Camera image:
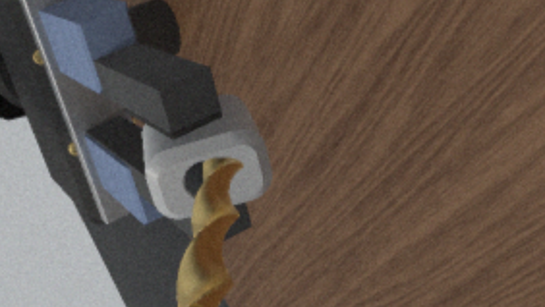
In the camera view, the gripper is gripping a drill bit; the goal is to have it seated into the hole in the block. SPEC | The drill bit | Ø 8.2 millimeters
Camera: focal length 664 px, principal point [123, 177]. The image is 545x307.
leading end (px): [223, 165]
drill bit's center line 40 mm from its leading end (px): [205, 279]
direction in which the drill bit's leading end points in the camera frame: [0.20, -0.43, 0.88]
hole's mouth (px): [205, 180]
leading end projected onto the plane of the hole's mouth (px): [217, 147]
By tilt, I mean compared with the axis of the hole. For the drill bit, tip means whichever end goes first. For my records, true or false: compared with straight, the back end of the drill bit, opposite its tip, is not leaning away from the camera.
True
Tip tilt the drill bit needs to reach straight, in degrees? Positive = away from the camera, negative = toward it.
-4°
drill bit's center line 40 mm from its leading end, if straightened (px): [262, 283]
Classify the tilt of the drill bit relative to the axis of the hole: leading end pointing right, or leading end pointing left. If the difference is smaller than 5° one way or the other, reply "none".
right
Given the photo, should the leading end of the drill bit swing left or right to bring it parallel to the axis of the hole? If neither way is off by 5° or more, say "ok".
left
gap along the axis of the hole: 9 mm
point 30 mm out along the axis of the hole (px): [225, 257]
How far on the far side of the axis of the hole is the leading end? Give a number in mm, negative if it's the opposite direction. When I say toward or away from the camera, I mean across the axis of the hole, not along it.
-7
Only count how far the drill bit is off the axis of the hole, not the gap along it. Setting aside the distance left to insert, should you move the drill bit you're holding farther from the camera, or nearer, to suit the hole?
Farther
